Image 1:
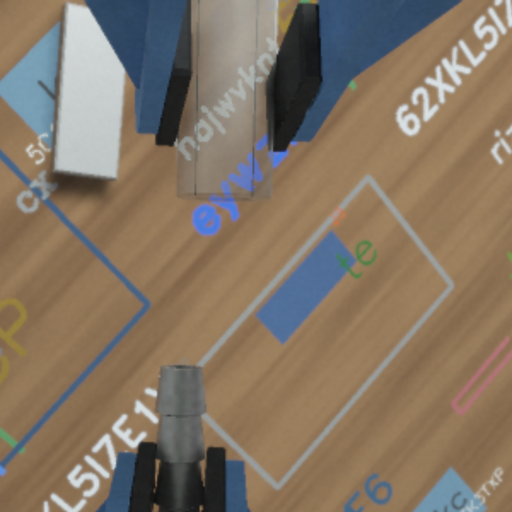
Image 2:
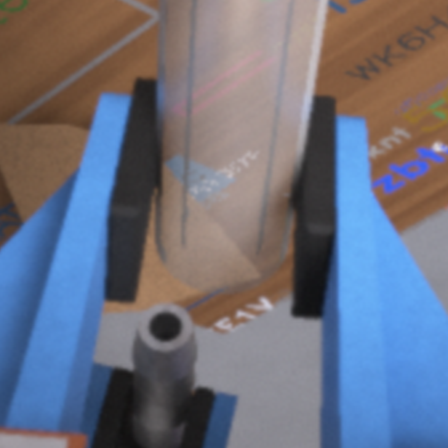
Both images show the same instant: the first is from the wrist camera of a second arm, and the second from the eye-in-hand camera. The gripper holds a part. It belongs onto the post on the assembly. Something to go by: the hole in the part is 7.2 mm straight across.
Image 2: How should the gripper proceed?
Move the part 5 mm left and 2 mm away from the camera. Then slide it straight on.
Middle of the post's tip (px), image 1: (181,366)
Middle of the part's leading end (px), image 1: (223,198)
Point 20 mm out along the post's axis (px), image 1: (183,207)
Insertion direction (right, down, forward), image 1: [-0.02, 0.98, 0.18]
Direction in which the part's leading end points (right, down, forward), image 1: [-0.02, 0.98, 0.18]
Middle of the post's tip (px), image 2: (165,326)
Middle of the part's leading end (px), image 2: (222,236)
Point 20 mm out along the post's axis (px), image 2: (168,223)
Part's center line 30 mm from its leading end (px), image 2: (240,24)
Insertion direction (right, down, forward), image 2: [-0.11, 0.62, 0.78]
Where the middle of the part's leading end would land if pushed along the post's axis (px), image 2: (212,344)
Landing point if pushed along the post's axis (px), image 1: (220,368)
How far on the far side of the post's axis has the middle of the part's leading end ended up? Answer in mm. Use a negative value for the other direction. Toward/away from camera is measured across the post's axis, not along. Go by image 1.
-1
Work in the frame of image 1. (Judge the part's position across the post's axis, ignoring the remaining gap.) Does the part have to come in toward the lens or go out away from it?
out
